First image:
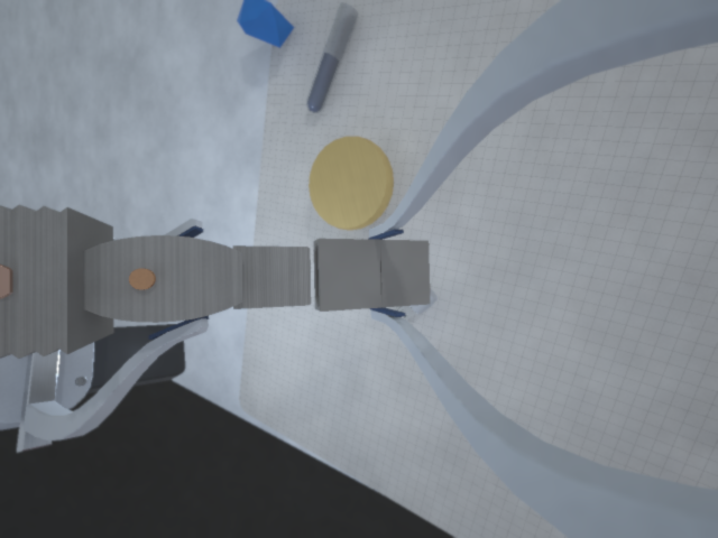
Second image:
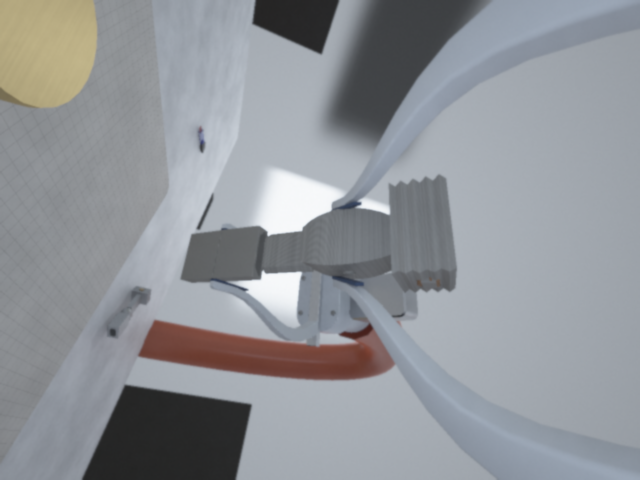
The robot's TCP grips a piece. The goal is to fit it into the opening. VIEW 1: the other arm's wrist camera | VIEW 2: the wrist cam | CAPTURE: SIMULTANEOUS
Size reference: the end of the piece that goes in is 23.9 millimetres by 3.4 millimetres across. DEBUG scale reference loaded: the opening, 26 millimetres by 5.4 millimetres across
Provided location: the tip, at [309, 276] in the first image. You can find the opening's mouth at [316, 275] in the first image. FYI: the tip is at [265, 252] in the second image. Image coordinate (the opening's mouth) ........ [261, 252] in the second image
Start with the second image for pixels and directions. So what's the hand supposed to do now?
It's lined up and straight, so slide it straight in.

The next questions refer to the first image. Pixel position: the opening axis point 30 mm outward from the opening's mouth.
[239, 276]

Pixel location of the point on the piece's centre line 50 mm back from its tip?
[170, 278]

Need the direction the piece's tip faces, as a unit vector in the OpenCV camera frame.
[0.93, -0.01, 0.37]

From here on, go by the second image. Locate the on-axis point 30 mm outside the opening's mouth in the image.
[309, 248]

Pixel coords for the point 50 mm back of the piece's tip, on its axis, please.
[351, 245]

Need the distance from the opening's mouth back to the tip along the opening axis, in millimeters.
3 mm

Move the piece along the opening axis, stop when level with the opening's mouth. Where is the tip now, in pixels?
[261, 253]

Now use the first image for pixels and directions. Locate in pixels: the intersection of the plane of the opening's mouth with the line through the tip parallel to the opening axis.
[316, 275]

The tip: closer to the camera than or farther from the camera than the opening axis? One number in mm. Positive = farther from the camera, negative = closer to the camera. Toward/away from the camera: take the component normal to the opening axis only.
0
